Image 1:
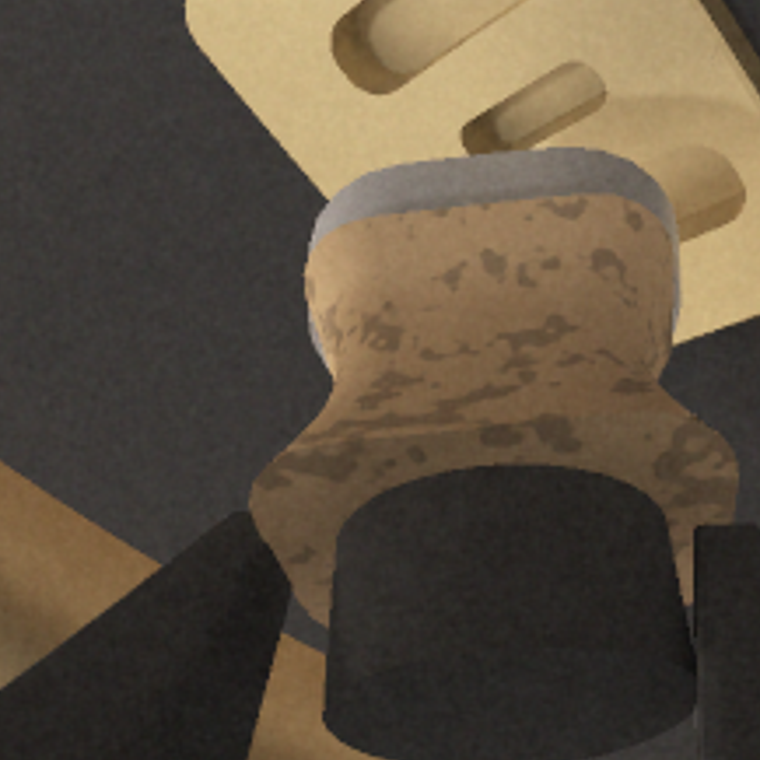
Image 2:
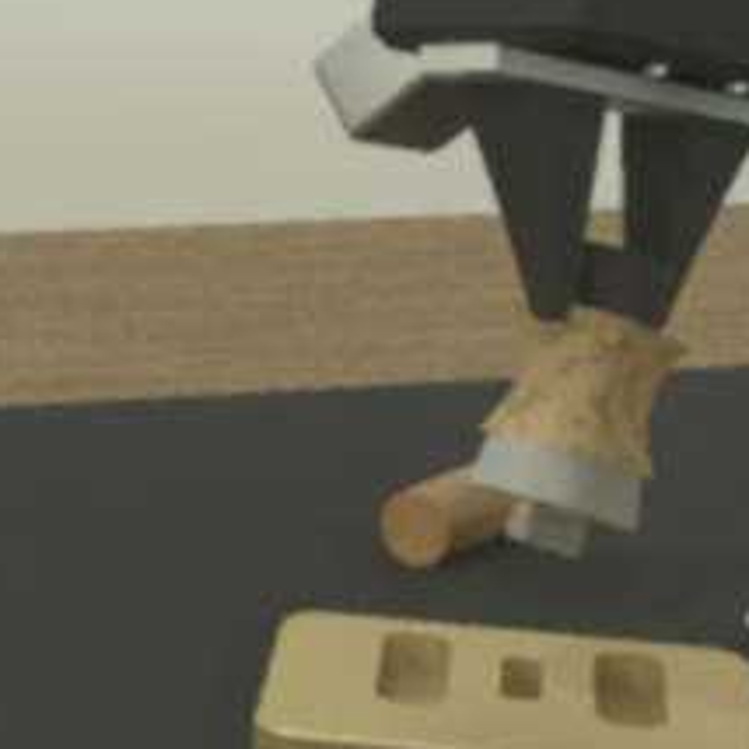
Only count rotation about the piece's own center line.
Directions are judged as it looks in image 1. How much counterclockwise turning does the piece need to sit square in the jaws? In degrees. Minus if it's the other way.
1
